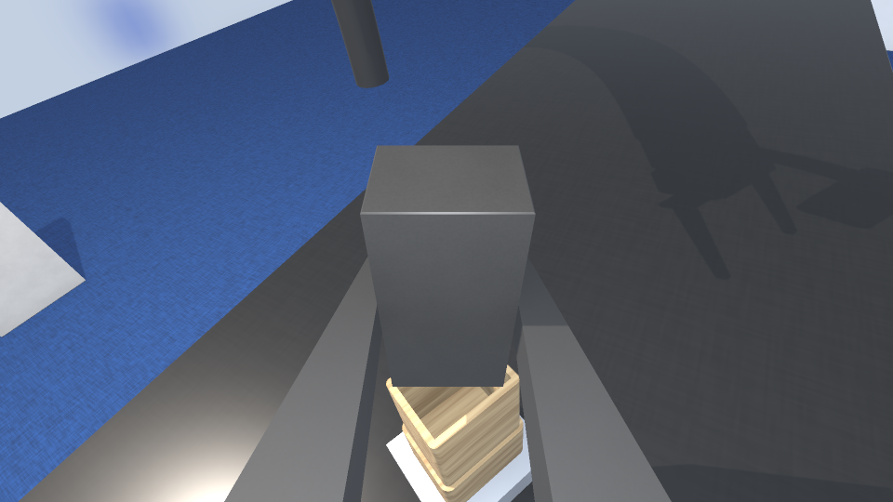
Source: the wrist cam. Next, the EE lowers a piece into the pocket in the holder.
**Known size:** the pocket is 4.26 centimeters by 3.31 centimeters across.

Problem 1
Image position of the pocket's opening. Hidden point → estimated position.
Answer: (451, 380)
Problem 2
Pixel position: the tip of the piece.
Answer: (447, 350)
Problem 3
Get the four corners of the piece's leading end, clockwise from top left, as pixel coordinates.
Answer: (399, 318), (495, 318), (503, 387), (392, 387)
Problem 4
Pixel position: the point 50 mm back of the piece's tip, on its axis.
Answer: (447, 262)
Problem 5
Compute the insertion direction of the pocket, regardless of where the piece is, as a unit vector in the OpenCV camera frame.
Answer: [0.12, 0.71, 0.69]
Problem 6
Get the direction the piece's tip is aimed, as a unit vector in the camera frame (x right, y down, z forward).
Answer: [0.00, 0.72, 0.69]
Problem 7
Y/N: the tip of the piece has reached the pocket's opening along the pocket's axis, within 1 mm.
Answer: no
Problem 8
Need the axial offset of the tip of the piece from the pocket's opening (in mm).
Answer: 28.0 mm
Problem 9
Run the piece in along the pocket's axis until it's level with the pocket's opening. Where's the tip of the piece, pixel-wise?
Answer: (455, 384)
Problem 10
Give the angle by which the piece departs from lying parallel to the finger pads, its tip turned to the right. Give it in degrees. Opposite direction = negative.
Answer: 0.0
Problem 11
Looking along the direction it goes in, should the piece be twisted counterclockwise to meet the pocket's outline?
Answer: Yes.
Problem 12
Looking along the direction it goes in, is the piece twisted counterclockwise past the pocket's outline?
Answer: No.
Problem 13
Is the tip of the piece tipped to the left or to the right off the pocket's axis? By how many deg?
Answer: left, 6.8°
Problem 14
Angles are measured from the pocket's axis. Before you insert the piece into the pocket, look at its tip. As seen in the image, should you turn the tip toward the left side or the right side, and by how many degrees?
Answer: The right side, 6.8 degrees
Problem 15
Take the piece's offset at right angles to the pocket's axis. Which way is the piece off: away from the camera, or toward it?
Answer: toward
